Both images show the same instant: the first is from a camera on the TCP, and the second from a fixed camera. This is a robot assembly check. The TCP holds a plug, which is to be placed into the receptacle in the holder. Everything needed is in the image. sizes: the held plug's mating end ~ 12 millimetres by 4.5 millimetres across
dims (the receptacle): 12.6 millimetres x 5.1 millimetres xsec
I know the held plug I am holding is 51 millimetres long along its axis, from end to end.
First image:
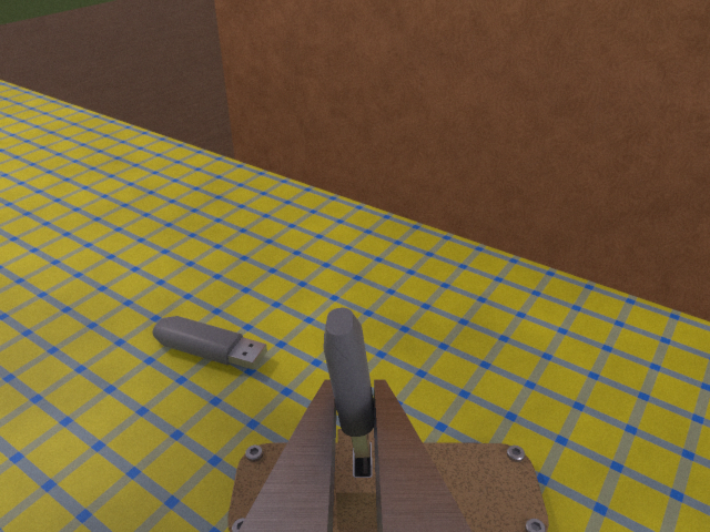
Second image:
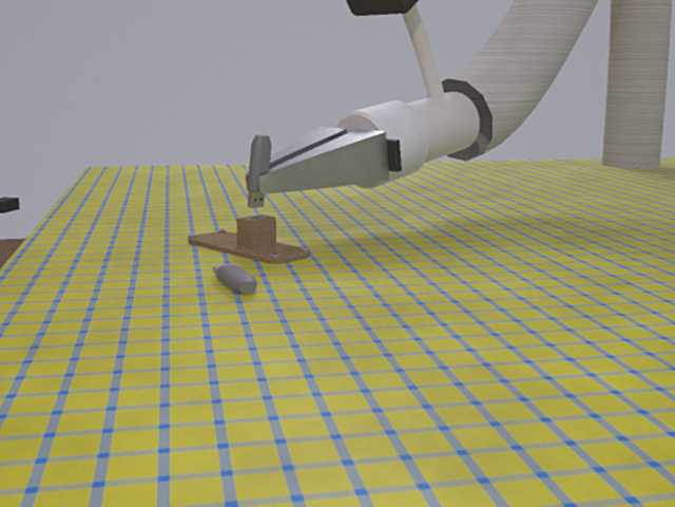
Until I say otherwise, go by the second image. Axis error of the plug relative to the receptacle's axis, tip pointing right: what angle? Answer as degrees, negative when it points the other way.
-6

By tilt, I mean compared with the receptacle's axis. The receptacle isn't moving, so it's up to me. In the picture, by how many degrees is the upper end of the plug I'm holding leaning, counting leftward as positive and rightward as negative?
-6°

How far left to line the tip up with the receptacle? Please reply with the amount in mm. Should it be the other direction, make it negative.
0

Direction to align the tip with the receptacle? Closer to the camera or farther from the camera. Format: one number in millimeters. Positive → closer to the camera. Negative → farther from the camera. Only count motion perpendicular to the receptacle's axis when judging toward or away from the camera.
0

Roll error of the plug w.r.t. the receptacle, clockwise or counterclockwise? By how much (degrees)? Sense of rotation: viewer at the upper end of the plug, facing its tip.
0 degrees

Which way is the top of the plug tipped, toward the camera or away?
toward

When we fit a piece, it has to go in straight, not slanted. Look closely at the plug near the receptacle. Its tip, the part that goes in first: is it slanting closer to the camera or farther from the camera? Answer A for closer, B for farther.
B

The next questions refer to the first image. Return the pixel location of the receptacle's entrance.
(362,459)

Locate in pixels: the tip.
(362,440)

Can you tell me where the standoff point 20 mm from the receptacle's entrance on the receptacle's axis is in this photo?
(362,416)

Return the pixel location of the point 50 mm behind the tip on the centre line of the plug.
(340,322)

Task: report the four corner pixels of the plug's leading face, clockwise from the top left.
(355,425), (369,424), (370,457), (355,458)

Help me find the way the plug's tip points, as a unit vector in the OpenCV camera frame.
[0.12, 0.78, 0.61]

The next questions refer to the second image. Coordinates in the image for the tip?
(255,206)

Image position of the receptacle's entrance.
(256,217)

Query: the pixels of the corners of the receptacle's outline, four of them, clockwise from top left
(247,218), (260,216), (265,217), (251,219)

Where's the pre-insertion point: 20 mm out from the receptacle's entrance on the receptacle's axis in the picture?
(255,189)

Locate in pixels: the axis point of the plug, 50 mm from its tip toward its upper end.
(262,136)

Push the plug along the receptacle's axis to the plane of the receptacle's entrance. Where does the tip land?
(255,217)

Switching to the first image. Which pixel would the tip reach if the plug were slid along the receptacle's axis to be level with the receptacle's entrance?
(362,457)
